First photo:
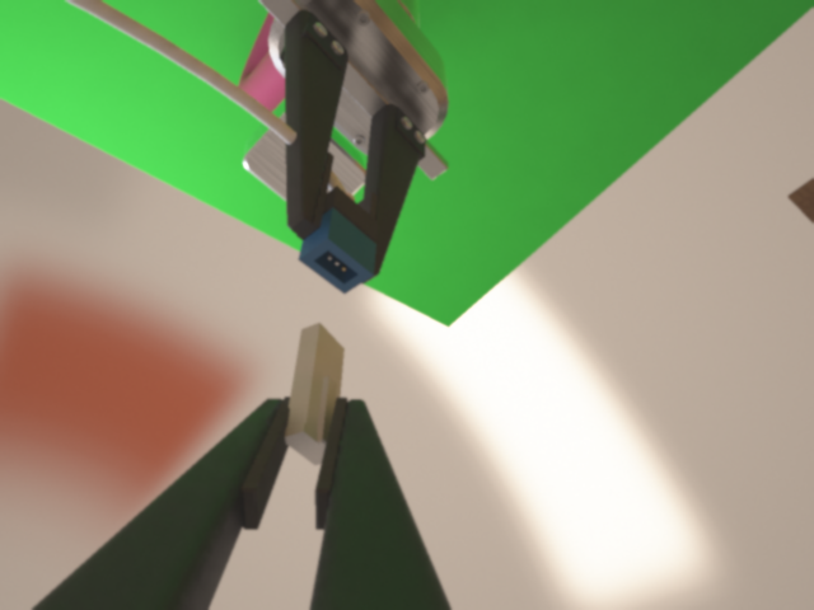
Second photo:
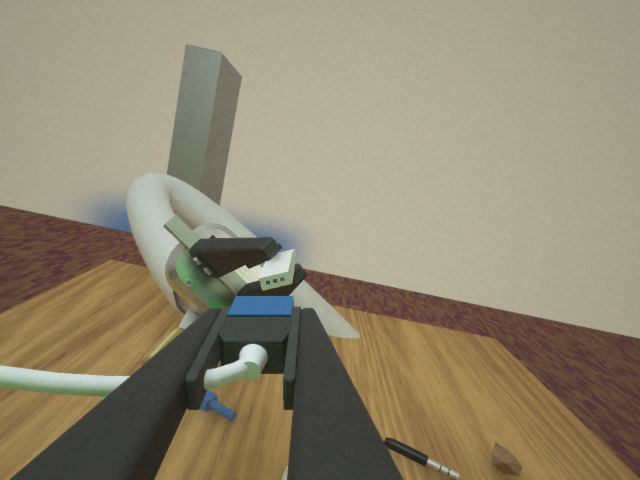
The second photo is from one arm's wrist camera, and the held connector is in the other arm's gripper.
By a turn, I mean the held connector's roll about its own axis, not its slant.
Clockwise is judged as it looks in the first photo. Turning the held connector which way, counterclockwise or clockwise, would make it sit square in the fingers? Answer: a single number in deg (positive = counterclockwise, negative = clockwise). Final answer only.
-29
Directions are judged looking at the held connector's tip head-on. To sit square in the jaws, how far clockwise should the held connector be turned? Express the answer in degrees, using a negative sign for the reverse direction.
-29
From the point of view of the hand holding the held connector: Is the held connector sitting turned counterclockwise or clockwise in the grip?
Counterclockwise
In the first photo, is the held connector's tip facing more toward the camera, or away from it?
Away
